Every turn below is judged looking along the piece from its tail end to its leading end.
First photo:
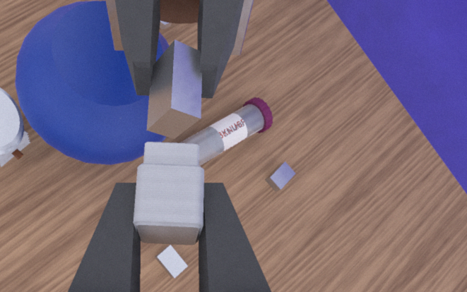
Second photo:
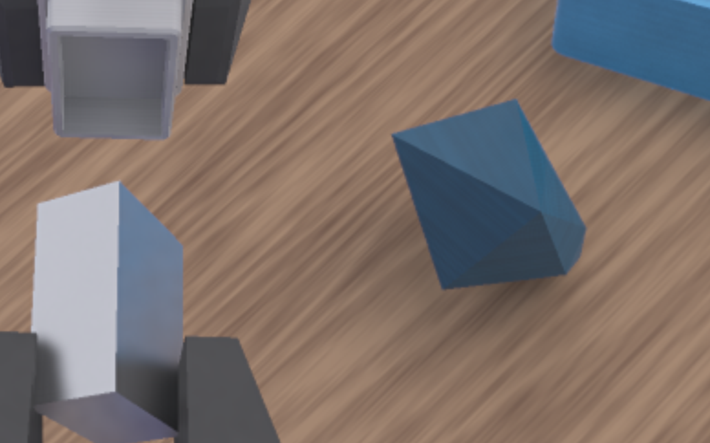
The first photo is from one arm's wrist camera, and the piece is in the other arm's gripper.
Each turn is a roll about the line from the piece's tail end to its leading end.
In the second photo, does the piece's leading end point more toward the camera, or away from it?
away
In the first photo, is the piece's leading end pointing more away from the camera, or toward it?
toward
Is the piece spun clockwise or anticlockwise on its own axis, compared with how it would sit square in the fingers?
anticlockwise
